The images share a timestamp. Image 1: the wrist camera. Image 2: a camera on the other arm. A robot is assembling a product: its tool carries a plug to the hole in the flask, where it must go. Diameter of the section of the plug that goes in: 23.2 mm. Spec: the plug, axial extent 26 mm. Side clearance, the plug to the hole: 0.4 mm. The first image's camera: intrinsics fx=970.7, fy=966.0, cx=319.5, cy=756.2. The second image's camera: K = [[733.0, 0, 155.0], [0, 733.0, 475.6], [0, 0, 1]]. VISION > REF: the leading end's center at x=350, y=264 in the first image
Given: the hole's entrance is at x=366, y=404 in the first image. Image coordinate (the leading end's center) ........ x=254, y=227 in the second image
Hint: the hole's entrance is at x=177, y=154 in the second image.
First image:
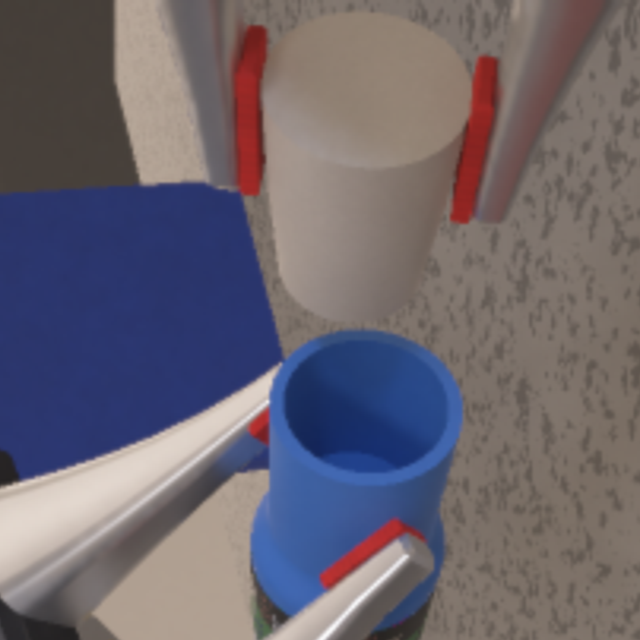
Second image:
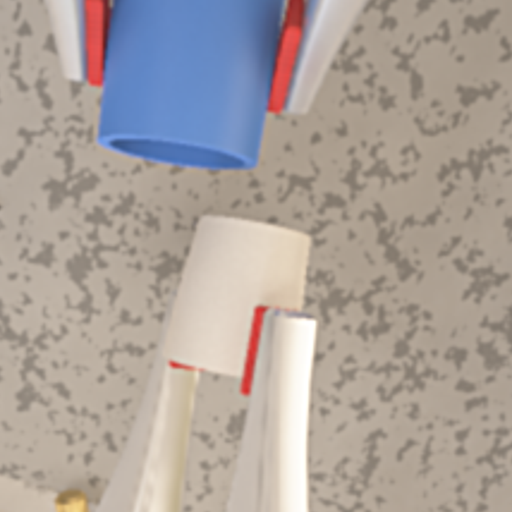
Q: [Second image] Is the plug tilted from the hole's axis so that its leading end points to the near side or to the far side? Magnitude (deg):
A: 1 degree to the far side
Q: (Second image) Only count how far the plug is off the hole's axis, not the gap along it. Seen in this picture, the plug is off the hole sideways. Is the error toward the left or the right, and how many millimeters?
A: Toward the right, 16 mm
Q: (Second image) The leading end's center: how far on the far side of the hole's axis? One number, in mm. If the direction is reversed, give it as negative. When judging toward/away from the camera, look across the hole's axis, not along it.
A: 4
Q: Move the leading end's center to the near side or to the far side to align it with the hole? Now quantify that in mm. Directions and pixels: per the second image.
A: 4 mm to the near side
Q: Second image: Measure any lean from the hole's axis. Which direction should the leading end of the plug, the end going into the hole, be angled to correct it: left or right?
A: left
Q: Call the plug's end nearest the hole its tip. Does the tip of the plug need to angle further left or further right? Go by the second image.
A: Further left
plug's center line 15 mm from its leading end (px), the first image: x=359, y=170
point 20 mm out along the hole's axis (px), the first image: x=381, y=293
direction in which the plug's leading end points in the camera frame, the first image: [-0.04, 0.31, 0.95]
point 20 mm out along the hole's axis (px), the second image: x=160, y=272
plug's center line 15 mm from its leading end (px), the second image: x=237, y=310
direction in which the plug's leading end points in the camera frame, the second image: [0.19, -0.95, -0.25]
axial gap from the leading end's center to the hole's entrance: 10 mm
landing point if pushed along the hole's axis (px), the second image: x=264, y=170
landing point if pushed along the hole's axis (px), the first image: x=345, y=318
